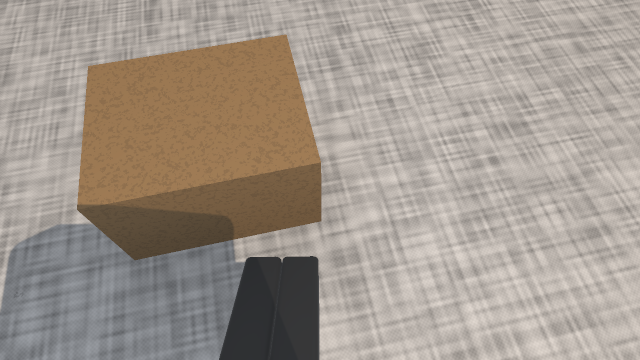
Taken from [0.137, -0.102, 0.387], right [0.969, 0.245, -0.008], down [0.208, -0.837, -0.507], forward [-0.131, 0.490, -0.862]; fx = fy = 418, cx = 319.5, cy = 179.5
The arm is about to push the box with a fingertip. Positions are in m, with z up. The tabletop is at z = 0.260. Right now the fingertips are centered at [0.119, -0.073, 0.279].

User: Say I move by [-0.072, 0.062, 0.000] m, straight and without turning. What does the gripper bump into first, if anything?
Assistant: The box
